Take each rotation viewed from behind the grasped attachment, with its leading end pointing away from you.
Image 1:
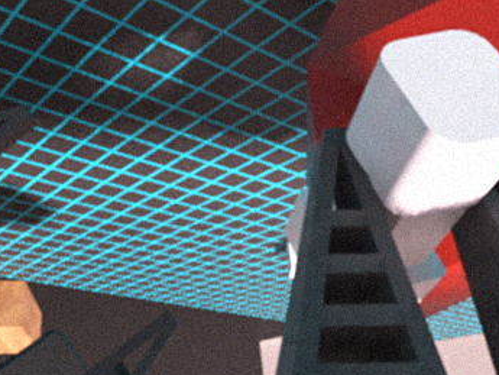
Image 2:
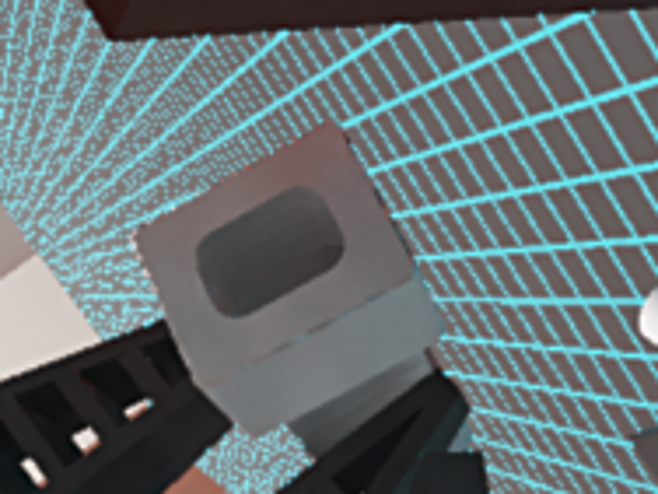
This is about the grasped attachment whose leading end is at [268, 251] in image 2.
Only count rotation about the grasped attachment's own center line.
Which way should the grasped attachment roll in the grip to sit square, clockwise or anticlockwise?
Clockwise
